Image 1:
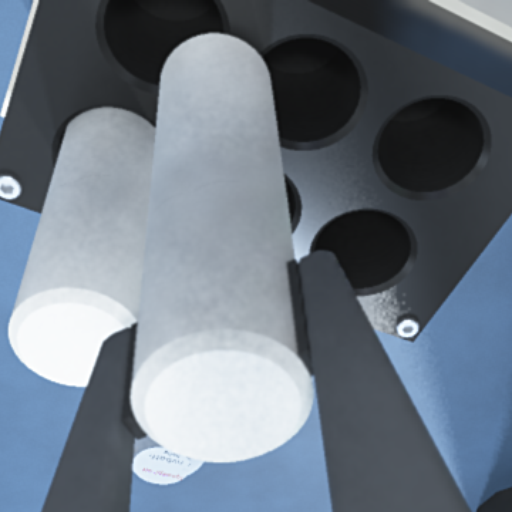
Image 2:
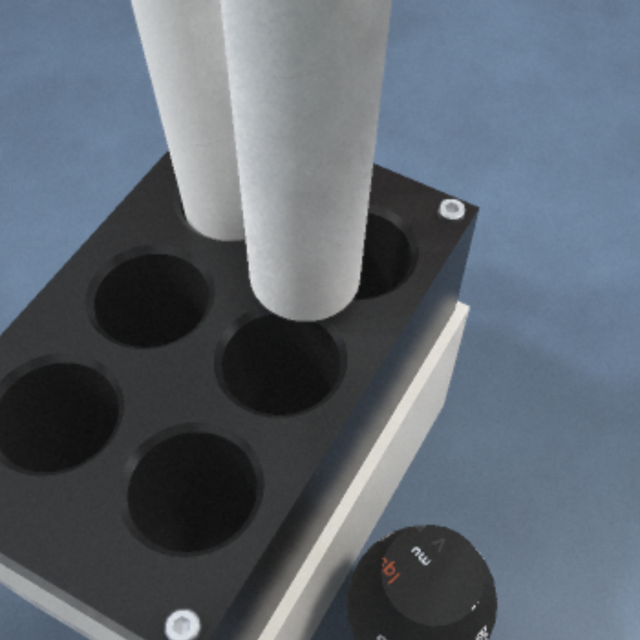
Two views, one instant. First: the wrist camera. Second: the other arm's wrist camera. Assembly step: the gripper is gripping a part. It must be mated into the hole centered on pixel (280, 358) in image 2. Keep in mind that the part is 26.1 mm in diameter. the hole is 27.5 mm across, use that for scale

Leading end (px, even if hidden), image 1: (215, 84)
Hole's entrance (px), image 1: (305, 95)
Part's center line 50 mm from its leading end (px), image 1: (218, 192)
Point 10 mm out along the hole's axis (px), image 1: (307, 115)
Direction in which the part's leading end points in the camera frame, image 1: [-0.08, -0.64, 0.76]
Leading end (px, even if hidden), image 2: (305, 279)
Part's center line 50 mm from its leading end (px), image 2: (305, 113)
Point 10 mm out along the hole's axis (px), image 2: (277, 334)
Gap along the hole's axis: 2 mm
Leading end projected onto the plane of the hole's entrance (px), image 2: (305, 284)
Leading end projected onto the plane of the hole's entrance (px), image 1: (216, 81)
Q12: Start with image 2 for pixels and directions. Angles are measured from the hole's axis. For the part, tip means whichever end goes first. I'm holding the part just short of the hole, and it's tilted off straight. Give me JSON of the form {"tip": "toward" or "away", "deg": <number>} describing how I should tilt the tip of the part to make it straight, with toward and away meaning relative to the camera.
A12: {"tip": "toward", "deg": 2.2}
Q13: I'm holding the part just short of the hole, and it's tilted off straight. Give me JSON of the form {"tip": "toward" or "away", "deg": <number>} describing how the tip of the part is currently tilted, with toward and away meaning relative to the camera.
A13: {"tip": "away", "deg": 2.2}
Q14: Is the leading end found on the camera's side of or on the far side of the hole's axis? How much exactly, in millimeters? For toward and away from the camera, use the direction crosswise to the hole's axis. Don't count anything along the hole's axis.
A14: Far side, 21 mm
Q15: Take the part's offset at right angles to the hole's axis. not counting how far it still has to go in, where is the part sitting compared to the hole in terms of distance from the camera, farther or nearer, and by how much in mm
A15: farther, 21 mm
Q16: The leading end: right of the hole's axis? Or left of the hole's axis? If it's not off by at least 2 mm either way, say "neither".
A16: Right
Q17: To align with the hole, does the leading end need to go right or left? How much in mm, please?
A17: Left, 7 mm
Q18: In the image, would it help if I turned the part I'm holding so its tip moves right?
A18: Yes
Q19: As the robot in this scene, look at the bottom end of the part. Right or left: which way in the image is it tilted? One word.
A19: left
